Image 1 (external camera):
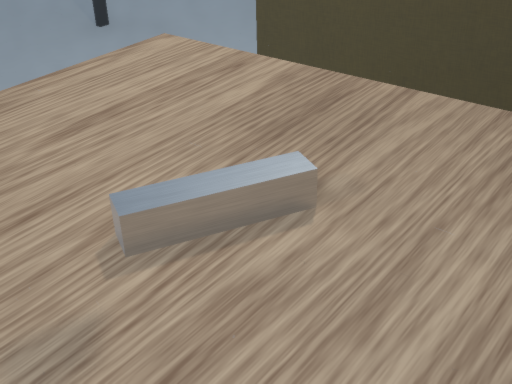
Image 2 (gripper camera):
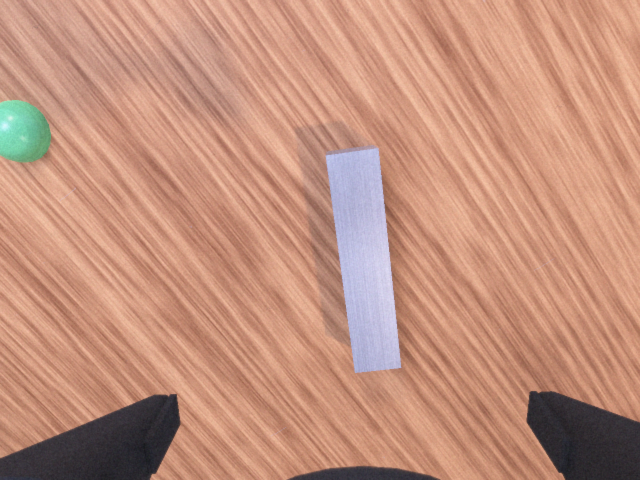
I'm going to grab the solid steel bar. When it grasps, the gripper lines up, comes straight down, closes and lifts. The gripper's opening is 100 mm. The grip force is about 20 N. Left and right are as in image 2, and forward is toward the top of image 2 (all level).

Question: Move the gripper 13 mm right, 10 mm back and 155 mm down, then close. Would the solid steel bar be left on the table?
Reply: No

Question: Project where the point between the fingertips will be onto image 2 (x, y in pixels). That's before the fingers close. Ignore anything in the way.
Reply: [361, 266]

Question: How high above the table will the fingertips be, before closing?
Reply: 19 mm
